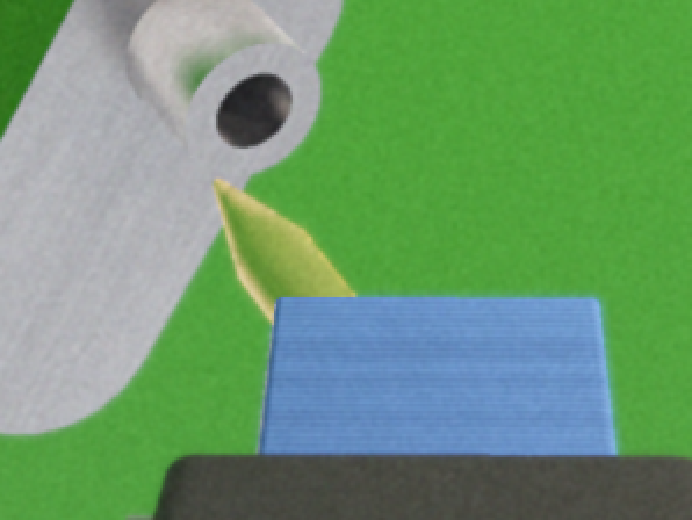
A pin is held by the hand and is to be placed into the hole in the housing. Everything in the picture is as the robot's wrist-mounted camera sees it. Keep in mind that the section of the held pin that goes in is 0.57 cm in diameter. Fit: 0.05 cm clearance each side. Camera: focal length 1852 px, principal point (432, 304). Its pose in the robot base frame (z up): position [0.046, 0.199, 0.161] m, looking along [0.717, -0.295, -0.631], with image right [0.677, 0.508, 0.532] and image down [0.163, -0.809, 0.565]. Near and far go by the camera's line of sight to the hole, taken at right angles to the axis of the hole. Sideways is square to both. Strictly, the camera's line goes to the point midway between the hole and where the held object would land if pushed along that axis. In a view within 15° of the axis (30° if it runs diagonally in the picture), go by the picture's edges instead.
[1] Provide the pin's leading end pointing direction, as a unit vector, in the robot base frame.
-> [-0.06, 0.09, -0.99]
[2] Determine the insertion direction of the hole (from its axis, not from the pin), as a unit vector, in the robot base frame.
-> [0.00, 0.00, -1.00]
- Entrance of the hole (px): (254, 111)
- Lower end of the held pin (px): (217, 183)
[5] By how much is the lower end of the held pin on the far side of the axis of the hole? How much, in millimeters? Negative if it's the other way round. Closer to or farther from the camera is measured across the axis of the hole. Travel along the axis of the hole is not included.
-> -4.1
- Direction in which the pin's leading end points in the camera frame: [-0.53, -0.64, 0.56]
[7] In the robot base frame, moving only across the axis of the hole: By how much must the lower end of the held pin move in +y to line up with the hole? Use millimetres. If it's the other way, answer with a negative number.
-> +3.5
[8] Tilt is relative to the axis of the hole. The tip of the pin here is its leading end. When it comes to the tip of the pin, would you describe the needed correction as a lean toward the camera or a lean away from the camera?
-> Away
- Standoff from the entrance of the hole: 7.4 mm
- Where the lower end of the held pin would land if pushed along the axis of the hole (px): (172, 131)
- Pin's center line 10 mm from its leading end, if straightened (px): (283, 258)
